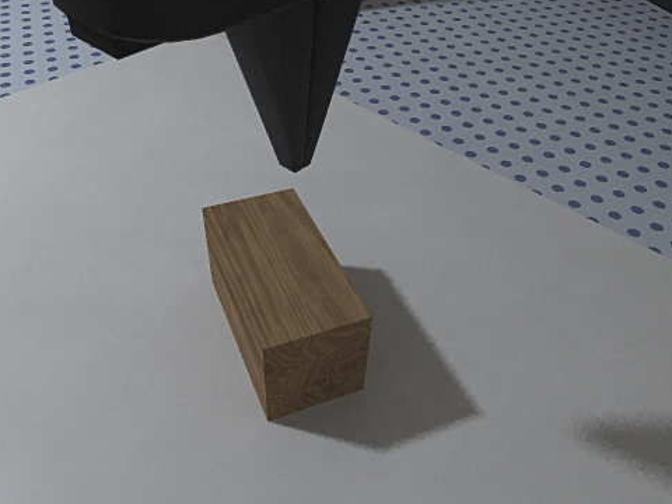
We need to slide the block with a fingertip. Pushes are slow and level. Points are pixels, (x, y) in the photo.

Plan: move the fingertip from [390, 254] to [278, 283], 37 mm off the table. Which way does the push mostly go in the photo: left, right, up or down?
left

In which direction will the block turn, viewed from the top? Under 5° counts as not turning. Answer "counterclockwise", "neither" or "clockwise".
neither
